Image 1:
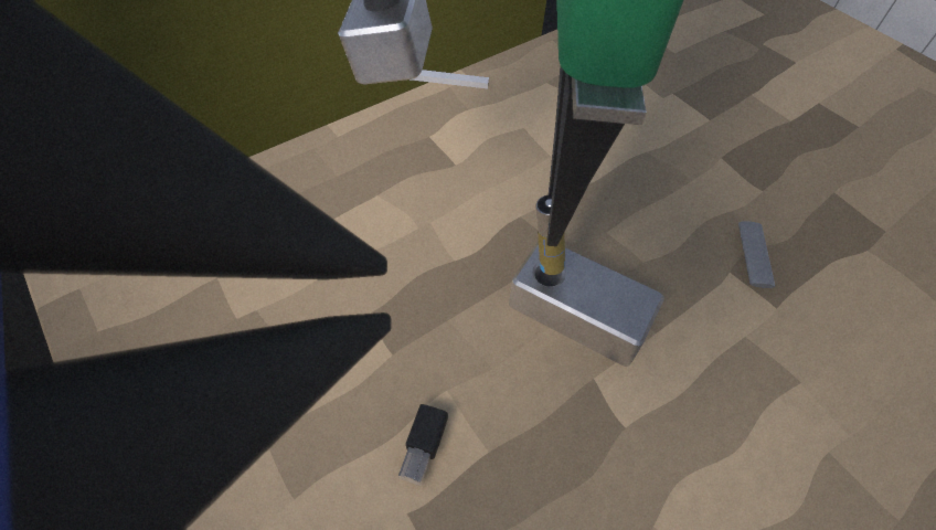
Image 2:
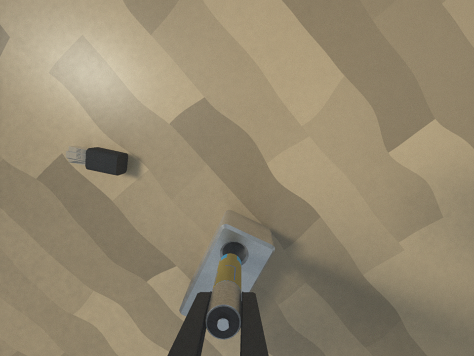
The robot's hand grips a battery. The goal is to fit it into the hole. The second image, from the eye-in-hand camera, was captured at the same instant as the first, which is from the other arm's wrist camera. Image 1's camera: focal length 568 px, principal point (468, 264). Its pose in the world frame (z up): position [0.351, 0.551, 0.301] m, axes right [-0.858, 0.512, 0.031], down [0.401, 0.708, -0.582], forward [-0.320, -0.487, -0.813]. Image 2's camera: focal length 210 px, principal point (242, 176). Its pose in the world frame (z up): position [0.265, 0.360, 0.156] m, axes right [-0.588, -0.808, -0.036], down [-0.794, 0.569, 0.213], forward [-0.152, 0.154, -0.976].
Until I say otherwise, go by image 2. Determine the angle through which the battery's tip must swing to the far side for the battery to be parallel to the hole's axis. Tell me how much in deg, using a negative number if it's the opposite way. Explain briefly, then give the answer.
If it were straight, the battery would be seen about 35° from end-on
It's seen about 25° from end-on
Its tail end leans 35 - 25 = 10° to the near side, so its tip points to the far side
Answer: -10
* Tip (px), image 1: (552, 265)
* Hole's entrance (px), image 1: (548, 273)
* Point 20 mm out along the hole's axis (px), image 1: (554, 252)
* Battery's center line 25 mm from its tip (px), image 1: (551, 236)
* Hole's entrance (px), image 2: (234, 254)
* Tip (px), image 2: (230, 264)
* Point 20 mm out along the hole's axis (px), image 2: (231, 273)
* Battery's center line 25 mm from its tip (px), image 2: (227, 286)
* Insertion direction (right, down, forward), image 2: [0.04, -0.21, 0.98]
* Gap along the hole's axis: 10.4 mm
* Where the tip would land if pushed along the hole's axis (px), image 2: (231, 254)
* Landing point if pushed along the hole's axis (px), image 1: (549, 275)
